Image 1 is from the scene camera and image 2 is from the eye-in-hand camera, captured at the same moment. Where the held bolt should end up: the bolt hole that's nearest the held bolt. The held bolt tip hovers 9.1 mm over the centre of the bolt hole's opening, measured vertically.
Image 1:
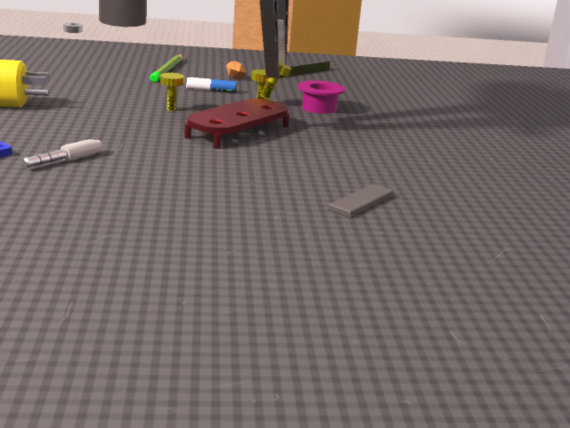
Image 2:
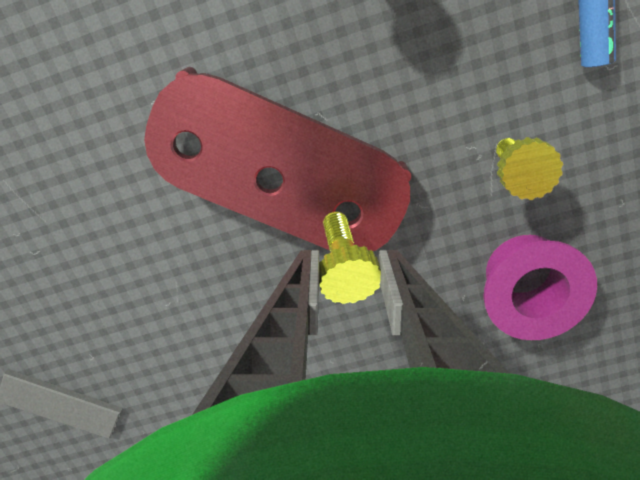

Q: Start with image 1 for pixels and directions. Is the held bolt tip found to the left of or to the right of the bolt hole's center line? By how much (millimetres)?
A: 2.5 mm left

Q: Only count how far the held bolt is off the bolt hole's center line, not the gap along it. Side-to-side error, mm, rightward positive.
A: -2.5 mm

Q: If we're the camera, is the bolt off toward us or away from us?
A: toward us

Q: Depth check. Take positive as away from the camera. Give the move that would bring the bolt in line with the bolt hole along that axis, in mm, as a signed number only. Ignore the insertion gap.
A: +4.3

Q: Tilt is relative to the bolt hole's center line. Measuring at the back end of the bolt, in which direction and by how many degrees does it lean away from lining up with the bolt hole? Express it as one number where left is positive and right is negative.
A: -21.0°

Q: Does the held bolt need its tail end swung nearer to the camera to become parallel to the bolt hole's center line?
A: yes

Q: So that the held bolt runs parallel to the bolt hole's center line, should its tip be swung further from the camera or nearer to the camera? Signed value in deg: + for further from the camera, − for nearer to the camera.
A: 5.2

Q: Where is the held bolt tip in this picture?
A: [264, 97]

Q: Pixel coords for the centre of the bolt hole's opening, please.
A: [267, 107]

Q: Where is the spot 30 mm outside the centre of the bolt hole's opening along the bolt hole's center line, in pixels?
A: [269, 69]

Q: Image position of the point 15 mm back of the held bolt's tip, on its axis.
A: [272, 79]

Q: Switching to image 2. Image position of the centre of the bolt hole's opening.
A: [348, 214]

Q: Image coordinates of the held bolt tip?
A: [334, 220]

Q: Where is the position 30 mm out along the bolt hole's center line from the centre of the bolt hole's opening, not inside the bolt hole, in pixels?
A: [351, 250]

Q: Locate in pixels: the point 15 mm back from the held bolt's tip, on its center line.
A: [343, 251]

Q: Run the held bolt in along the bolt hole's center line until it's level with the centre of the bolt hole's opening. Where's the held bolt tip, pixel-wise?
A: [334, 210]

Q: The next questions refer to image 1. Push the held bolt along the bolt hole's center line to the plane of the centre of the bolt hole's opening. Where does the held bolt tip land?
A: [263, 108]

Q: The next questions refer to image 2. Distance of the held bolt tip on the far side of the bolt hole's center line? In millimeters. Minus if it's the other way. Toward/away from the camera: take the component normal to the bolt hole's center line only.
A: -1.8

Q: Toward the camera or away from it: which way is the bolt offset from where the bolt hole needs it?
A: Toward

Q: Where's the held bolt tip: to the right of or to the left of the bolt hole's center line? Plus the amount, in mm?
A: 4.7 mm left

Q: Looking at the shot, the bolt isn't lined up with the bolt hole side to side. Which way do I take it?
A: Right
